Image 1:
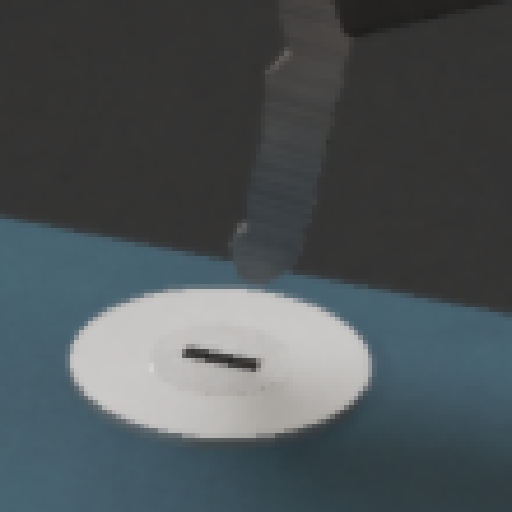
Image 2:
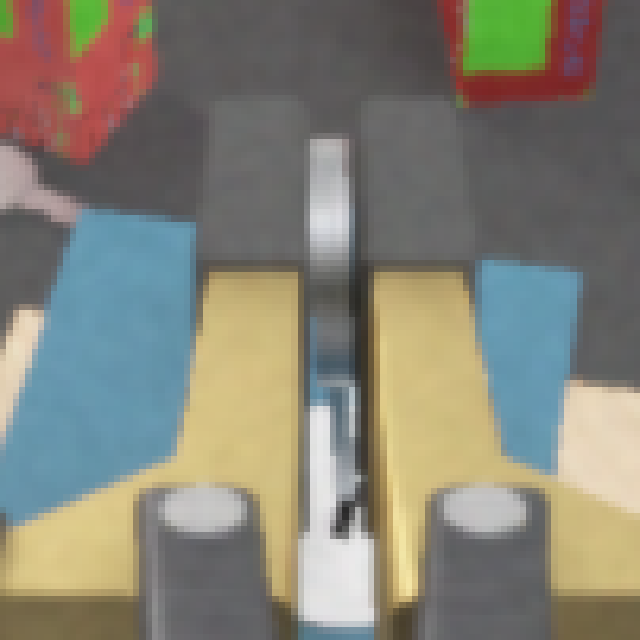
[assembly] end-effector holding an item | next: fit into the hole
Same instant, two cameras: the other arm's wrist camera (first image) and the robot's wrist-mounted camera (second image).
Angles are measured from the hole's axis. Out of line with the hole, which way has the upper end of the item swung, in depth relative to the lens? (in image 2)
Toward the lens

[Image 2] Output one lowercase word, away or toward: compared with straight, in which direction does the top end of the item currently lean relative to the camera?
toward

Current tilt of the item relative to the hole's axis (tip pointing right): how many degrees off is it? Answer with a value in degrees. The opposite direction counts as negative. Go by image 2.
2

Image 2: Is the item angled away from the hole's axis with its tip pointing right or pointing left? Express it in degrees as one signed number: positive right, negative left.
2

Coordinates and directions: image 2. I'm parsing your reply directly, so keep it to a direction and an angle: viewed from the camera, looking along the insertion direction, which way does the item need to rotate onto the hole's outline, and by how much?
clockwise 10°

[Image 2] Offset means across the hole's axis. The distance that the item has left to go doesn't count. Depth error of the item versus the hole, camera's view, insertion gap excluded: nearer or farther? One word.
nearer

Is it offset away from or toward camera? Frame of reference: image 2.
Toward
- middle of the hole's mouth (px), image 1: [220, 359]
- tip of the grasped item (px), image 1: [253, 277]
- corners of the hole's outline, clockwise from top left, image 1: [187, 346], [262, 361], [255, 372], [178, 357]
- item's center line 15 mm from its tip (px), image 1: [286, 131]
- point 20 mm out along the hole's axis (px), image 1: [225, 159]
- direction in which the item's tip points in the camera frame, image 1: [-0.21, 0.75, 0.63]
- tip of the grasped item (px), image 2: [344, 479]
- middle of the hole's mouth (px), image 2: [344, 510]
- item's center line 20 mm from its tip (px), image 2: [338, 375]
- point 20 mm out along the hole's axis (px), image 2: [347, 383]
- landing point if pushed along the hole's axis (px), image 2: [343, 533]
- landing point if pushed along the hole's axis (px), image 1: [250, 363]

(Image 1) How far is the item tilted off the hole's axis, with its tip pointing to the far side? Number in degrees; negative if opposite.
4

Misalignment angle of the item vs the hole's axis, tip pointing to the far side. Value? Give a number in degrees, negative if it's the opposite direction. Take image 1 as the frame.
4
